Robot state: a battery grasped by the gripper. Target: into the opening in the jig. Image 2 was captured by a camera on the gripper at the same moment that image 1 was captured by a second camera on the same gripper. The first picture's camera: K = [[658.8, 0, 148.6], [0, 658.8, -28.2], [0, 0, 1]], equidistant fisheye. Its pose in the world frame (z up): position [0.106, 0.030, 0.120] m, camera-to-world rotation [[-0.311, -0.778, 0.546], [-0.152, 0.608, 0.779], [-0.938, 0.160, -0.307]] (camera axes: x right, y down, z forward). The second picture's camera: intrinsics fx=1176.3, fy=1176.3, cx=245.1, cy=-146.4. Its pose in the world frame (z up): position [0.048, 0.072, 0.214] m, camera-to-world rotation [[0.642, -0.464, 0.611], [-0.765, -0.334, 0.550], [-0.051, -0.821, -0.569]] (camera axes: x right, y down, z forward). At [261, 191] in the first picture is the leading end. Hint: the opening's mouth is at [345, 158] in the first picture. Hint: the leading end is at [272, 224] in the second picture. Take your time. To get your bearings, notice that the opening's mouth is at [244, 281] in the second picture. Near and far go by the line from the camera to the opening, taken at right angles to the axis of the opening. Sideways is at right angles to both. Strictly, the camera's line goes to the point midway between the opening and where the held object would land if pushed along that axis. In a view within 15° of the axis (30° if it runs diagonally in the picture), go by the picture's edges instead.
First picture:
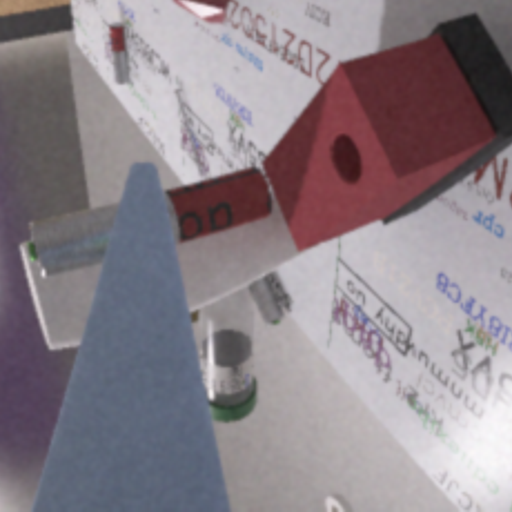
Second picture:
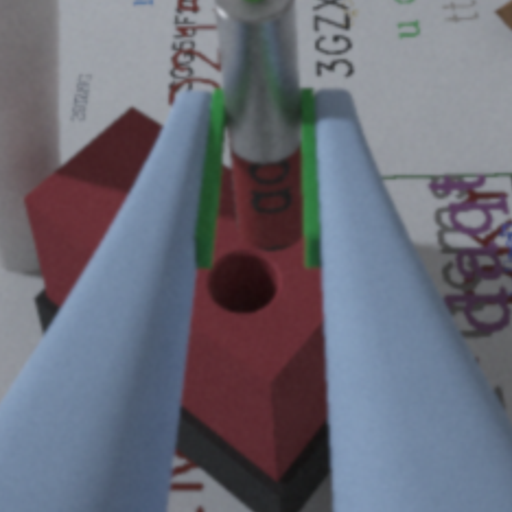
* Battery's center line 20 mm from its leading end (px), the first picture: [163, 219]
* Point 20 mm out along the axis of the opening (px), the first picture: [267, 184]
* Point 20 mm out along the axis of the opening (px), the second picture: [237, 203]
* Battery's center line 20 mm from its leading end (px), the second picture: [264, 128]
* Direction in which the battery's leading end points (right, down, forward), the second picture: [0.07, 0.84, 0.54]
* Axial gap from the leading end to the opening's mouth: 26.2 mm
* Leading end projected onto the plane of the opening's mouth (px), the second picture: [278, 328]
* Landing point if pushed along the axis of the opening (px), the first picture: [370, 153]

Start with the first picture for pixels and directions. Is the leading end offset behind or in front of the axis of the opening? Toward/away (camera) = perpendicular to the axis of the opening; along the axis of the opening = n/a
In front

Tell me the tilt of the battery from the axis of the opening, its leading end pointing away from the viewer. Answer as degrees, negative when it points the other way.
-2.2

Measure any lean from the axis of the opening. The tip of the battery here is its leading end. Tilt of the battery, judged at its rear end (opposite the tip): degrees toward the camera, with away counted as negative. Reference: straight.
-2.2°
